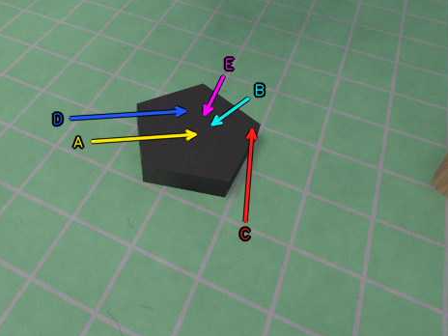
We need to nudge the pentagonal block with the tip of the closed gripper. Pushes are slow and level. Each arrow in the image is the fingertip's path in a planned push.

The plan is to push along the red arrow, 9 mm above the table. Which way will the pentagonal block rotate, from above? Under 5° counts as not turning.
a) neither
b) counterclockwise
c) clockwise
b
